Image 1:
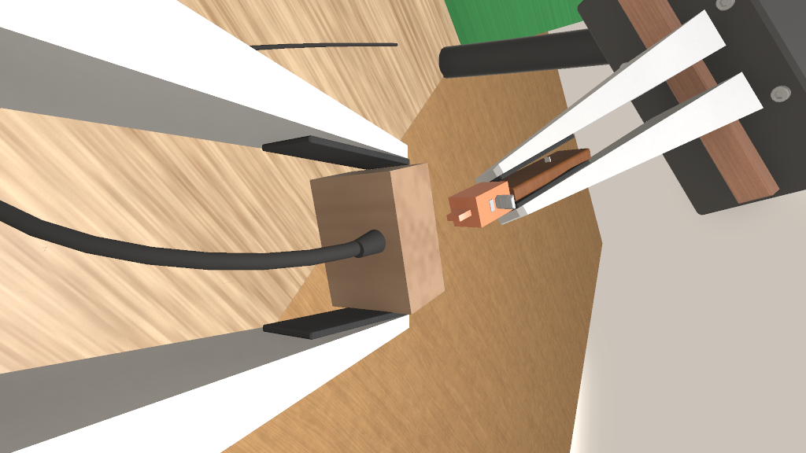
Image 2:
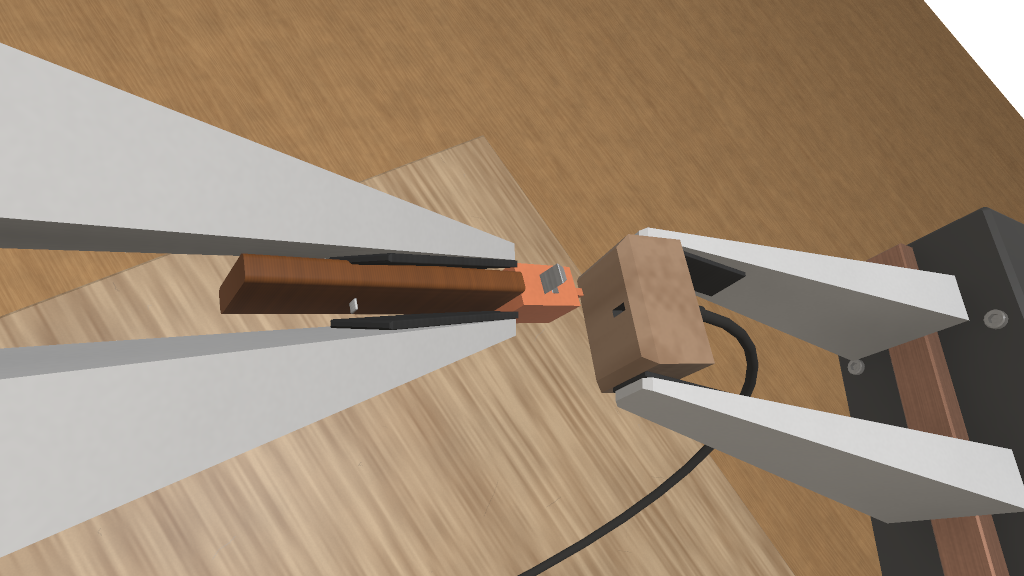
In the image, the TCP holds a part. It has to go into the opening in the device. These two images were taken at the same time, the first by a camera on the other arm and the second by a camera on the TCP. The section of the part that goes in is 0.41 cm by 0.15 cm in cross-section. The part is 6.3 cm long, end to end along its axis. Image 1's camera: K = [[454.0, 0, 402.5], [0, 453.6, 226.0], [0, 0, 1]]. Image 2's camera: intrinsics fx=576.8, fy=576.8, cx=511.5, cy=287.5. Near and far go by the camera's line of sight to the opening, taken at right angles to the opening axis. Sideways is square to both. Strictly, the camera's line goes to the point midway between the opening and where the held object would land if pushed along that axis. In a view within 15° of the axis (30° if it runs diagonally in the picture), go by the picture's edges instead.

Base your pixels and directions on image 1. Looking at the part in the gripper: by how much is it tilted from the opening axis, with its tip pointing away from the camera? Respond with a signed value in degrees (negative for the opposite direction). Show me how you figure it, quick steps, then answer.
Tip at (452, 218)
50 mm back along its center line: (554, 165)
If it were straight, that would be at (521, 186)
The difference has a component of 40.4 px towards the camera
At about 3.08 px/mm, that's 40.4 / 3.08 = 13.1 mm
Its rear end leans asin(13.1 / 50) = 15° that way, so its tip points away from the camera
=> +15
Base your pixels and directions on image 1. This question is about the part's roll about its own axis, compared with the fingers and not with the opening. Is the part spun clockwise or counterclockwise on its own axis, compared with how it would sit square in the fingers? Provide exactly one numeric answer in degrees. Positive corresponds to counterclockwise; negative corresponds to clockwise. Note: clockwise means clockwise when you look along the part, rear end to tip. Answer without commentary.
+22
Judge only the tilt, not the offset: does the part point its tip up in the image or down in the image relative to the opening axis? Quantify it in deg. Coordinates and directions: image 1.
down, 2°
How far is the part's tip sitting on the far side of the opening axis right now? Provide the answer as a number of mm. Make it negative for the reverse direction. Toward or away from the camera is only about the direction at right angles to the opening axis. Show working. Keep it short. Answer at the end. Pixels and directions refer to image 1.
Image 1: tip at (452, 218), opening at (417, 223)
Image 2: tip at (575, 295), opening at (618, 310)
Let g be the gap along the axis, d the offset away from image 1's camera, and s the offset downward in image 1
s ≈ 2.3 mm
In image 1 it looks 8.4 mm out along the axis: 0.56 g - 0.83 d + 0.02 s = 8.4
In image 2 it looks 8.3 mm out along the axis: 0.82 g + 0.57 d + 0.05 s = 8.3
Solving: g = 11.6 mm, d = -2.3 mm
=> -2.3
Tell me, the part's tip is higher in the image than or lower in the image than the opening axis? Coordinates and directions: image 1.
lower
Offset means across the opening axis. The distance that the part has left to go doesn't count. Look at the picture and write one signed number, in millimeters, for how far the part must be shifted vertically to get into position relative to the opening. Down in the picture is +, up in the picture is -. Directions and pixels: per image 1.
-2.3 mm
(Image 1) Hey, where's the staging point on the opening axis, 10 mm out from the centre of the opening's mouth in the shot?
(439, 214)
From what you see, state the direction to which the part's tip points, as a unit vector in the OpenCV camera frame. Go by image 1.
[-0.70, 0.34, -0.62]
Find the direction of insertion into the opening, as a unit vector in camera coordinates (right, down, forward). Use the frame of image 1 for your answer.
[-0.55, 0.23, -0.81]
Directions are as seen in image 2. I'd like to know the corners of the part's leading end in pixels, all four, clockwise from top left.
(567, 296), (582, 288), (584, 295), (569, 303)
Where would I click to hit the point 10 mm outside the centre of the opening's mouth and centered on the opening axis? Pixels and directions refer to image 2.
(577, 308)
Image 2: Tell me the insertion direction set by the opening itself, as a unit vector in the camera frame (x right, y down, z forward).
[0.91, 0.05, 0.42]
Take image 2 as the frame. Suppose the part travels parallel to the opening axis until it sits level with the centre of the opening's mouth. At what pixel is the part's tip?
(624, 298)
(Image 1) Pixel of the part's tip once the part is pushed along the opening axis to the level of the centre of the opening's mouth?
(429, 229)
